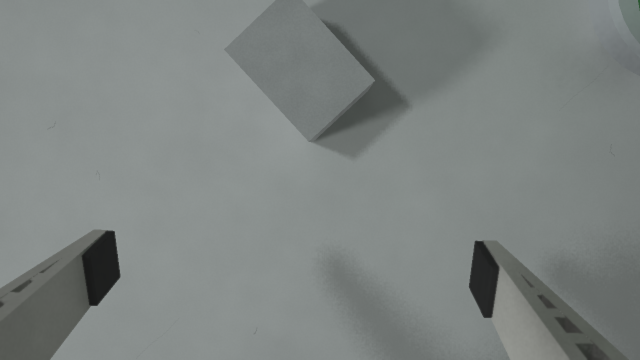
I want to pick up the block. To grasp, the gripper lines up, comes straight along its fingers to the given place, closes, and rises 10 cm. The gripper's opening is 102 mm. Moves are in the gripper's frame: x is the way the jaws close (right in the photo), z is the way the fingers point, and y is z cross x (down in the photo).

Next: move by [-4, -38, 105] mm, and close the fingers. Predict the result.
It's held firmly, and lifts cleanly.

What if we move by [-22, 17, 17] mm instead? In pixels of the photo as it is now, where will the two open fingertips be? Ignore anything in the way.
[80, 273] and [384, 282]

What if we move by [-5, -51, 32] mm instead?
[126, 63] and [447, 70]

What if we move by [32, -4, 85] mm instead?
[265, 160] and [493, 165]

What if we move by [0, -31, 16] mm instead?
[128, 137] and [469, 145]
